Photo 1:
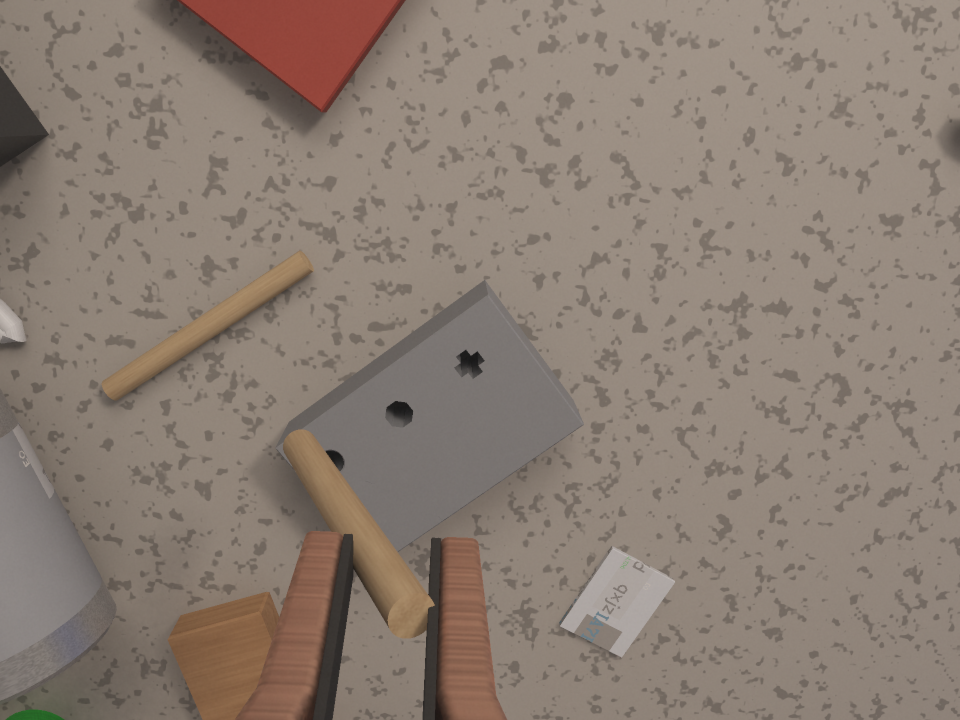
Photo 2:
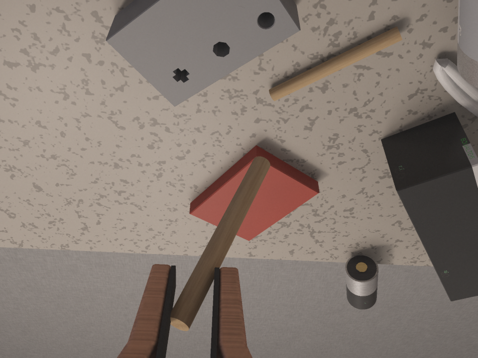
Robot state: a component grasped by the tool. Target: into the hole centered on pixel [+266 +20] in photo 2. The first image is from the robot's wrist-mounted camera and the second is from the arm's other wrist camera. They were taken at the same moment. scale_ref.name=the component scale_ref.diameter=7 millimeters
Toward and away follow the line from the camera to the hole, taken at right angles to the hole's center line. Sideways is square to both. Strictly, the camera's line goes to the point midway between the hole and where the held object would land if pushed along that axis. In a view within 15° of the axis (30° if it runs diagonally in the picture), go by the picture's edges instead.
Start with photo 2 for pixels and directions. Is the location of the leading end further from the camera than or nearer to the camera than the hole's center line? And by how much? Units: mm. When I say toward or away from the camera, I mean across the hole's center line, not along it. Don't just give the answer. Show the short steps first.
Photo 2: leading end at (261, 163), hole at (266, 20)
Photo 1: leading end at (299, 445), hole at (330, 463)
Let g be the gap along the axis, d the offset away from photo 2's camera, and s the offset to the right in photo 2
s ≈ -4.8 mm
In photo 2 it looks 51.3 mm out along the axis: 0.48 g + 0.88 d + 0.02 s = 51.3
In photo 1 it looks -1.5 mm out along the axis: 0.39 g - 0.83 d + 0.39 s = -1.5
Solving: g = 58.0 mm, d = 26.8 mm
Answer: further, 26.8 mm
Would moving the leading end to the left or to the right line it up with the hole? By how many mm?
right, 4.8 mm
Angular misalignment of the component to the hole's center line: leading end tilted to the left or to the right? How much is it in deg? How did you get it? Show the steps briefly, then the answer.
Leading end at (261, 163)
50 mm back along its center line: (207, 267)
If it were straight, that would be at (266, 279)
The difference has a component of 58.4 px to the left
At about 3.19 px/mm, that's 58.4 / 3.19 = 18.3 mm
Its back end leans asin(18.3 / 50) = 21° that way, so its leading end points to the right
Answer: right, 21 degrees
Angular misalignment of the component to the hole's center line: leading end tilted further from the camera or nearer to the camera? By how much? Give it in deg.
further, 3 degrees
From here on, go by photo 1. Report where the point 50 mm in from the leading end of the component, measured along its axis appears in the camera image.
(369, 551)
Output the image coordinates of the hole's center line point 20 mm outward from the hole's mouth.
(320, 492)
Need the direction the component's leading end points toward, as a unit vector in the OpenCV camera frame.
[-0.40, -0.26, 0.88]
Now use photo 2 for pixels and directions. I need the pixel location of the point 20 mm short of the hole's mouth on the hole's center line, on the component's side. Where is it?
(268, 46)
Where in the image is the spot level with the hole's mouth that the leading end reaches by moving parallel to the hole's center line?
(258, 74)
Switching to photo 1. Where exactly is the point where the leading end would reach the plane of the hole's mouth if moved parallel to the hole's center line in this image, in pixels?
(334, 368)
